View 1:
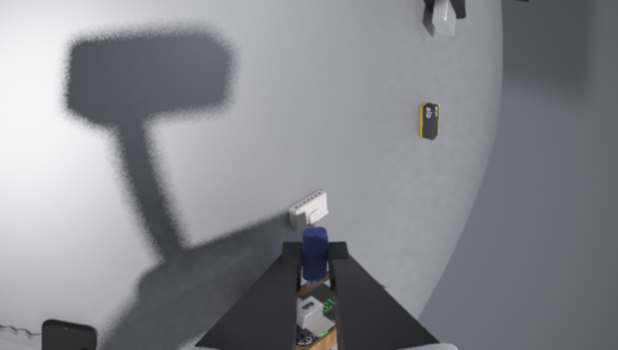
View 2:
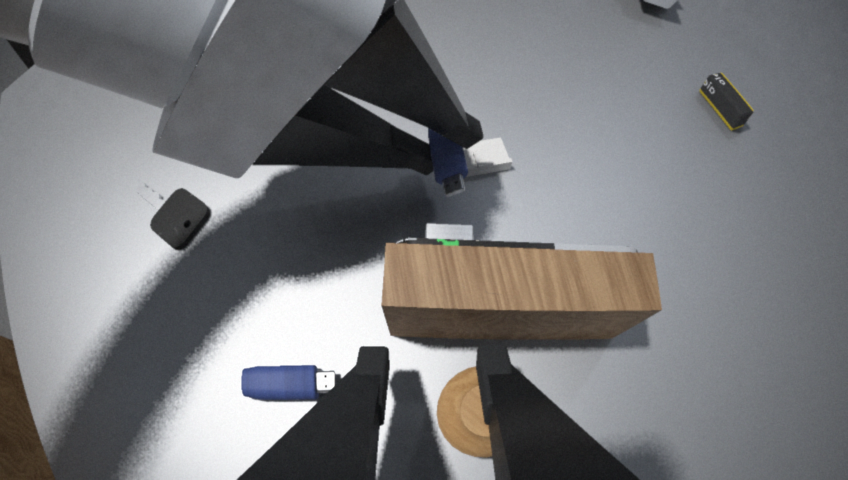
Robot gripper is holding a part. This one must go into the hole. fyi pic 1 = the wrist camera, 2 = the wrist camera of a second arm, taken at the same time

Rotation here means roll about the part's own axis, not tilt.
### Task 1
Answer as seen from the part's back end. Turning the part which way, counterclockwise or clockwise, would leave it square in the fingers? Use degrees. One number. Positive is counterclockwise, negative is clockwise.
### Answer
-16
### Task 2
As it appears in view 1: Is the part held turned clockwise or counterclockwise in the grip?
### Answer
counterclockwise
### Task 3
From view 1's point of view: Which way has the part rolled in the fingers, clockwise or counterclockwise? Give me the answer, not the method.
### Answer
counterclockwise
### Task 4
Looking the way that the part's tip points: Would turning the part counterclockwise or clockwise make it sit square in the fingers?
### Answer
clockwise
